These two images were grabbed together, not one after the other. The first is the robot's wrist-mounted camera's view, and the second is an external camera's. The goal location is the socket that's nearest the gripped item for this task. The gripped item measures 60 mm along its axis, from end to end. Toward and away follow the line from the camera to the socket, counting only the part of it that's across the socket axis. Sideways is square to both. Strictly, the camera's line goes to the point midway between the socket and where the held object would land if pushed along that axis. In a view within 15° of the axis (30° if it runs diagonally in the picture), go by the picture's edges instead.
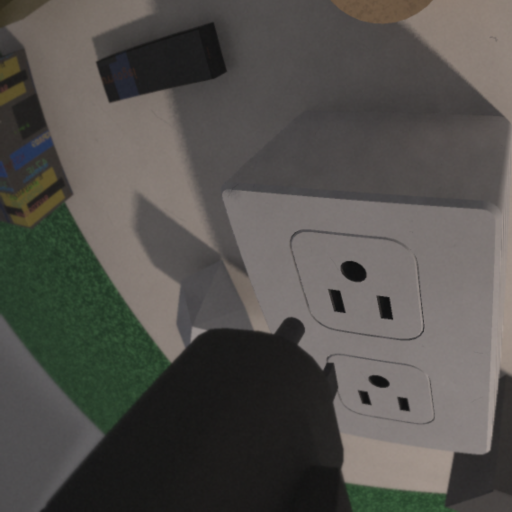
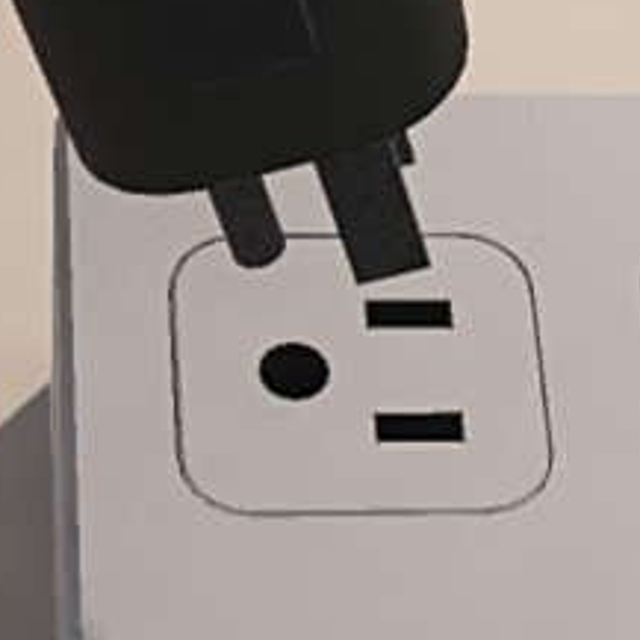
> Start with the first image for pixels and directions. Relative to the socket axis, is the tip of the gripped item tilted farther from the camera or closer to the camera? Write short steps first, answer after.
If it were straight, the gripped item would be seen about 59° from end-on
It's seen about 38° from end-on
Its back end leans 59 - 38 = 21° closer to the camera, so its tip points farther from the camera
Answer: farther
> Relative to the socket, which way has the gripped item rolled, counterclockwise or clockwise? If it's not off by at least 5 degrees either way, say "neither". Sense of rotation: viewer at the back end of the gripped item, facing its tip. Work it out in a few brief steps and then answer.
Across its tip, its midline runs from (267, 349) to (332, 353)
Matched to the socket, that would run from (267, 348) to (333, 354)
So it's rolled about 2° counterclockwise
Answer: neither
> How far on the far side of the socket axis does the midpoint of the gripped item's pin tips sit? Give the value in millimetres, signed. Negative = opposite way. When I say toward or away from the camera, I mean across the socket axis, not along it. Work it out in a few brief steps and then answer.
The first image: tip at (299, 351), socket at (357, 289)
The second image: tip at (327, 235), socket at (358, 370)
Let g be the gap along the axis, d the offset away from the first image's camera, and s the offset to the right in the first image
s ≈ -5.6 mm
In the first image it looks 16.7 mm out along the axis: 0.75 g + 0.66 d + 0.02 s = 16.7
In the second image it looks -4.2 mm across the axis (right is positive): 0.96 d + 0.29 s = -4.2
Solving: g = 24.8 mm, d = -2.7 mm
Answer: -2.7
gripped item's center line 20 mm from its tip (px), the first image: (264, 413)
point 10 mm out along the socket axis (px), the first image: (343, 319)
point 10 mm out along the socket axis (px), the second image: (367, 305)
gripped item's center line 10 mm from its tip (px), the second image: (297, 151)
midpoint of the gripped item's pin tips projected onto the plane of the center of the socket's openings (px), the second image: (306, 404)
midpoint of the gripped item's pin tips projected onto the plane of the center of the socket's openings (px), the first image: (339, 272)
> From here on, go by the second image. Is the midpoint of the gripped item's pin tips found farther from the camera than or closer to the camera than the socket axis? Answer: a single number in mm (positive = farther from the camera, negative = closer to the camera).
-4.5
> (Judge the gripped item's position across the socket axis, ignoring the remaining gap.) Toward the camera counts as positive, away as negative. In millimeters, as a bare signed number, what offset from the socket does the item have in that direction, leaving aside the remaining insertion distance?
4.5
